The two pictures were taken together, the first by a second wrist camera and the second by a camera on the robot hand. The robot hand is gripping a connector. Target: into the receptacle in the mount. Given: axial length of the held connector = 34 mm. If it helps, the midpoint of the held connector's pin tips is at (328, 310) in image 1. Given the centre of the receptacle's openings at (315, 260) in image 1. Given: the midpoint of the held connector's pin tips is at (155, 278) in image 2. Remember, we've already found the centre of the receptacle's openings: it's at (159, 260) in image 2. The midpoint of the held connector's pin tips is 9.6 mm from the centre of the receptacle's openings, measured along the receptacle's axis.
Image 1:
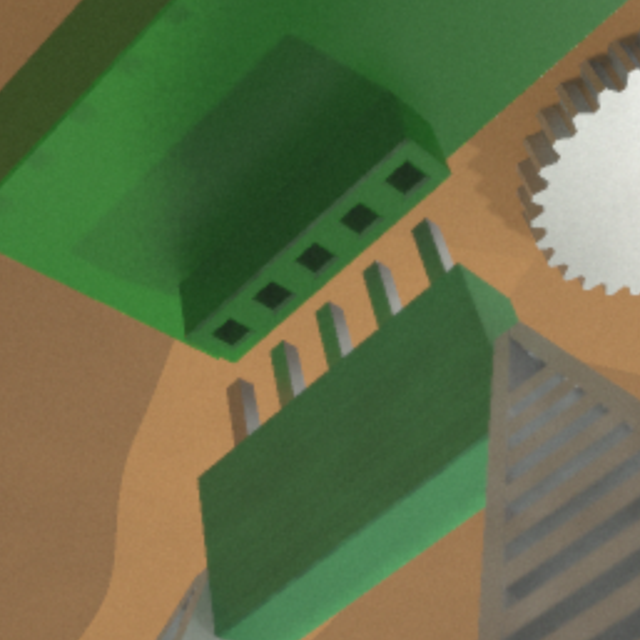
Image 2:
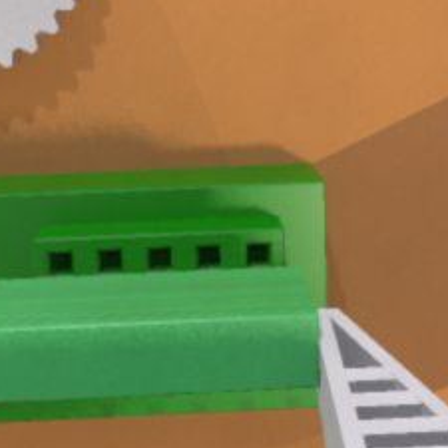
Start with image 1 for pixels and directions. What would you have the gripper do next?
It's lined up and straight, so slide it straight in.
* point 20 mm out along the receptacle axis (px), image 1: (345, 376)
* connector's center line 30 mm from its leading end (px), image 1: (380, 515)
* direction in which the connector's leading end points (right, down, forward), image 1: [-0.26, -0.69, 0.67]
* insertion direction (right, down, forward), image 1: [-0.27, -0.69, 0.67]
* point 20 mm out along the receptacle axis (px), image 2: (153, 296)
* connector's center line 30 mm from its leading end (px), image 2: (143, 348)
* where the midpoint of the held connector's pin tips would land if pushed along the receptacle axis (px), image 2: (158, 262)
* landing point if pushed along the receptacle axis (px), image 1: (315, 258)
